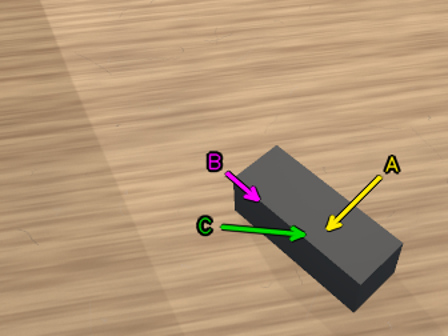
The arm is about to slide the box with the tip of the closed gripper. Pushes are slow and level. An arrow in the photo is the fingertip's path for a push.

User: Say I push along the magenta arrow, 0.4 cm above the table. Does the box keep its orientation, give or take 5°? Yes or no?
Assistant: Yes
